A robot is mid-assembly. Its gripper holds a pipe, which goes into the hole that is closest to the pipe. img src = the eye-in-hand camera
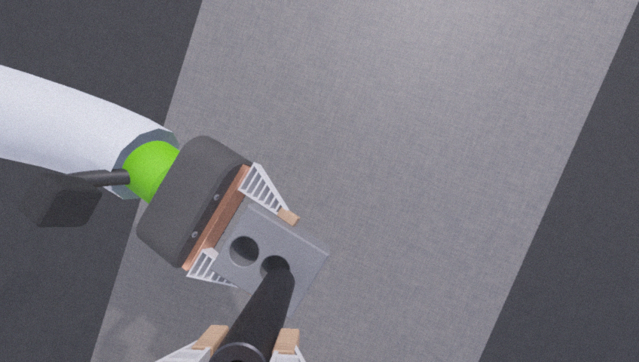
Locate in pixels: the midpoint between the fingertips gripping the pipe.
[254, 335]
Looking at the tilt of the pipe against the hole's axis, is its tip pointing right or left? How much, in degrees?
left, 2.7°
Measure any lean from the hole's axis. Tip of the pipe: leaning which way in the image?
Left
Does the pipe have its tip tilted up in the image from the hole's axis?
no
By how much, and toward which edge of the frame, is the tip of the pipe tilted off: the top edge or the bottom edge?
1.5° toward the bottom edge
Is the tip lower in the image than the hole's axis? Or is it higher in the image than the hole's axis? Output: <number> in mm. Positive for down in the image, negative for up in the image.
6.1
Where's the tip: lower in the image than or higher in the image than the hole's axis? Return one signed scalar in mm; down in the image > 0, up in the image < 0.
6.1
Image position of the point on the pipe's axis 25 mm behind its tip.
[273, 296]
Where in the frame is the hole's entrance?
[274, 270]
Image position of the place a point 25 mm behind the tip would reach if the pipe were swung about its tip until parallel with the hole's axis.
[271, 297]
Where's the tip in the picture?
[279, 283]
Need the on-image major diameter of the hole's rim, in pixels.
30 px
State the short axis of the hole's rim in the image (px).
30 px
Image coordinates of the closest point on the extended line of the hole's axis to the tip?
[272, 274]
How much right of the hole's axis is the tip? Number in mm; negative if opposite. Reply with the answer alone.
4.9
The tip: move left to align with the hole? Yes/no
yes
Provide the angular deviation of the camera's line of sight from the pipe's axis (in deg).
19.4°
